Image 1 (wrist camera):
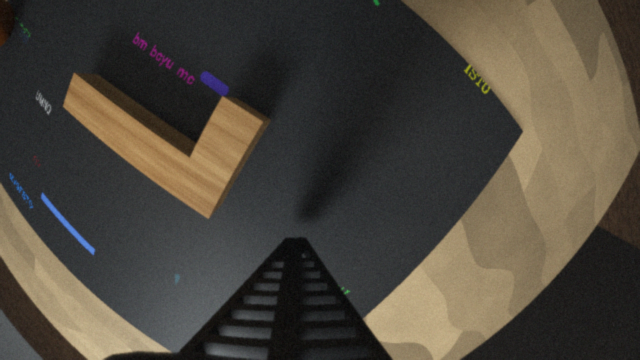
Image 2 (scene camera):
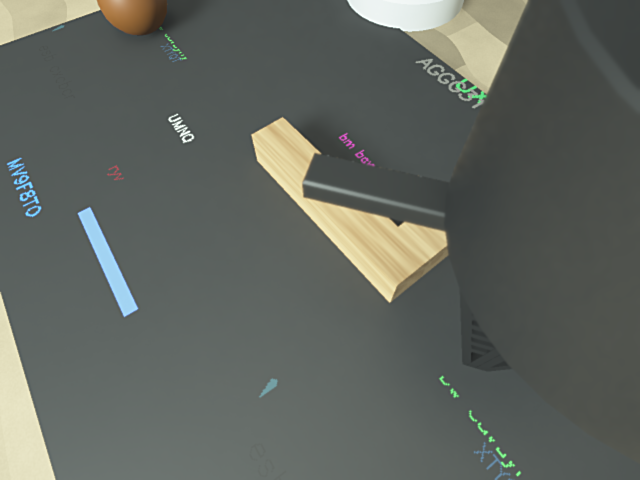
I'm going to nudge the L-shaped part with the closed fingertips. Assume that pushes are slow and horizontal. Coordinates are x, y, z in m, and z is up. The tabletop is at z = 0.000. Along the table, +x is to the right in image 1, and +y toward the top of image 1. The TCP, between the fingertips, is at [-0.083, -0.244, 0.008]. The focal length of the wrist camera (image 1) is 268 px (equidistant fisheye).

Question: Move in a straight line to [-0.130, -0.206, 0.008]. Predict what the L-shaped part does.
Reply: It slides along with almost no turn.

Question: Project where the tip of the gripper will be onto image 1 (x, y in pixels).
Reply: [196, 166]

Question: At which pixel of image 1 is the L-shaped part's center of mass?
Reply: [156, 135]

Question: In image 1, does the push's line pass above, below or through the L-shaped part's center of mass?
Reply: Through it

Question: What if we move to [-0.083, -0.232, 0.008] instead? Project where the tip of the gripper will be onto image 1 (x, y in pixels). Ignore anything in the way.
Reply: [295, 219]

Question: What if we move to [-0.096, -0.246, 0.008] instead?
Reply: [270, 244]

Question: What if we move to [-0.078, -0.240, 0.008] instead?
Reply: [305, 233]

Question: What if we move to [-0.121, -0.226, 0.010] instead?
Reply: [217, 209]

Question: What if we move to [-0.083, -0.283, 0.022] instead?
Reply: [297, 318]
